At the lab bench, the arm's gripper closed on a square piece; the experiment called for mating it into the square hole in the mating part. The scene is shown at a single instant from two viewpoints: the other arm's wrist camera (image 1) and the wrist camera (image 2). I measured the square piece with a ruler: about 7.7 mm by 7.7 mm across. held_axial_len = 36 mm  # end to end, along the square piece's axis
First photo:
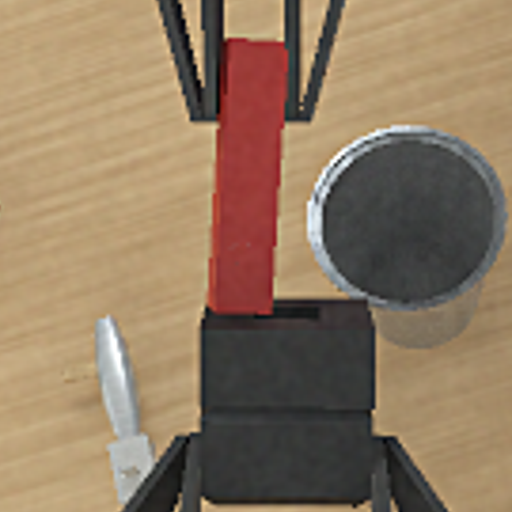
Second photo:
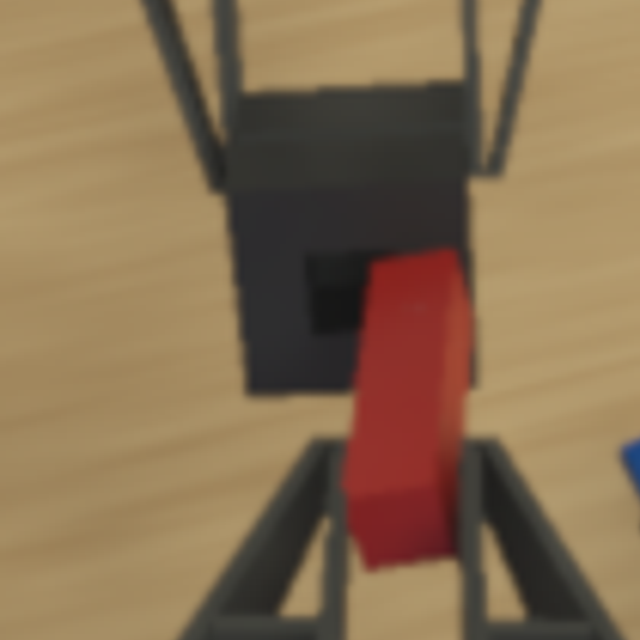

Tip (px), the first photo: (238, 308)
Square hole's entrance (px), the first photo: (287, 313)
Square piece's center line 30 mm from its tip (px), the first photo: (252, 83)
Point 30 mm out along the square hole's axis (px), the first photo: (289, 87)
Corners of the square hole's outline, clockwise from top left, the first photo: (255, 306), (319, 307), (320, 319), (253, 319)
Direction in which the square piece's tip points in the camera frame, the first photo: [-0.06, 0.99, 0.13]
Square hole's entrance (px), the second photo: (353, 292)
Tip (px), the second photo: (423, 290)
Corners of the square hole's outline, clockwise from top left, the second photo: (303, 253), (397, 248), (403, 330), (311, 334)
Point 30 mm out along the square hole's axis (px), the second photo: (343, 473)
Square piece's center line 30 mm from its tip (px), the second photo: (403, 486)
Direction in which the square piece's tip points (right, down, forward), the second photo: [0.07, -0.52, 0.85]
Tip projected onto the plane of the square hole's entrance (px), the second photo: (423, 287)
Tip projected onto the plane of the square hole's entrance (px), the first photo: (238, 312)
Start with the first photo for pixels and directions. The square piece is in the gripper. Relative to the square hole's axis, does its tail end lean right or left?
Right
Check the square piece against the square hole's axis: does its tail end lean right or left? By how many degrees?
Right, 3°
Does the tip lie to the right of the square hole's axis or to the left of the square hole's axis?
Left
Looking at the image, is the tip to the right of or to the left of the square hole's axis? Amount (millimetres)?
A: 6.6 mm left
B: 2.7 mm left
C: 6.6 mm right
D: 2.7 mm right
A
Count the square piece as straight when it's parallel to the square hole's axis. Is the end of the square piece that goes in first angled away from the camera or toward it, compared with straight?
toward
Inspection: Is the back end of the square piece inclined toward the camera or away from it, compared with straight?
The back end is inclined 3° away from the camera.
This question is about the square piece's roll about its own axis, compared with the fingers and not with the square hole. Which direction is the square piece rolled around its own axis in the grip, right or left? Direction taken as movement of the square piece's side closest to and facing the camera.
Right
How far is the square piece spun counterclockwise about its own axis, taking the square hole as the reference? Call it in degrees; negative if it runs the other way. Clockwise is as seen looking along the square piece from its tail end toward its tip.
10
